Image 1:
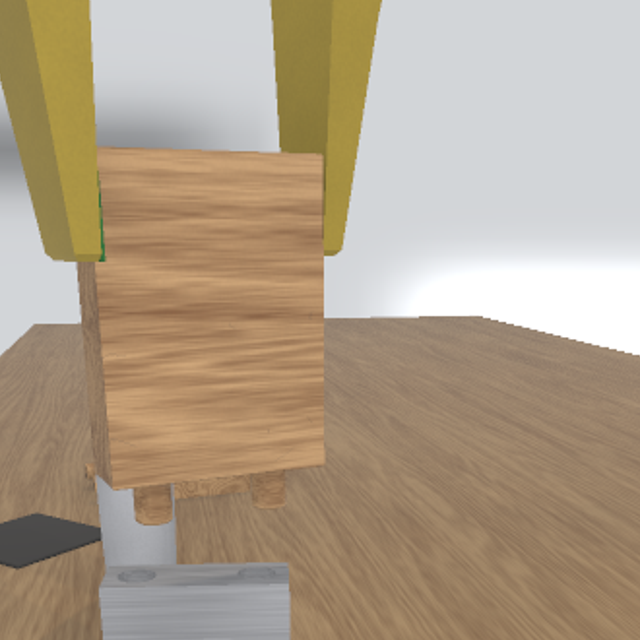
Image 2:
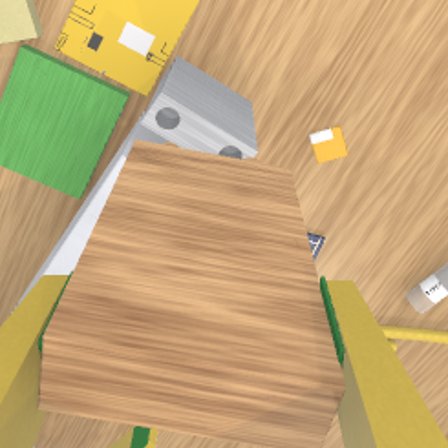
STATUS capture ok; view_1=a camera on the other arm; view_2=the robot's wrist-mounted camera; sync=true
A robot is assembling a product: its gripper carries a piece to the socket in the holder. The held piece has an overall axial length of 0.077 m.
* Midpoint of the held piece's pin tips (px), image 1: [213, 513]
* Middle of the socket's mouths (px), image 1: [196, 574]
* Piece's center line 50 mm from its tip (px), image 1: [203, 290]
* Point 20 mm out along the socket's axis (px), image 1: [192, 492]
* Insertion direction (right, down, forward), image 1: [0.00, 0.94, 0.33]
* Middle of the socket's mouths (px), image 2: [199, 137]
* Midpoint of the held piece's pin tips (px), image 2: [209, 159]
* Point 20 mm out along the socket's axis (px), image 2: [195, 166]
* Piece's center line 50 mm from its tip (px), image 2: [199, 272]
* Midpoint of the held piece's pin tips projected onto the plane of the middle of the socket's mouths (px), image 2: [211, 139]
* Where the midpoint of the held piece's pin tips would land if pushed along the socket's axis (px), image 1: [215, 571]
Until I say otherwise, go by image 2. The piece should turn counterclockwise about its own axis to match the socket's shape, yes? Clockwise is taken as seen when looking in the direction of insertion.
No
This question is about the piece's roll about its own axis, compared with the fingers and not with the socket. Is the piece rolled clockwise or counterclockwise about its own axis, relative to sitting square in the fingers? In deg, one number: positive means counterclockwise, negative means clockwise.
-11
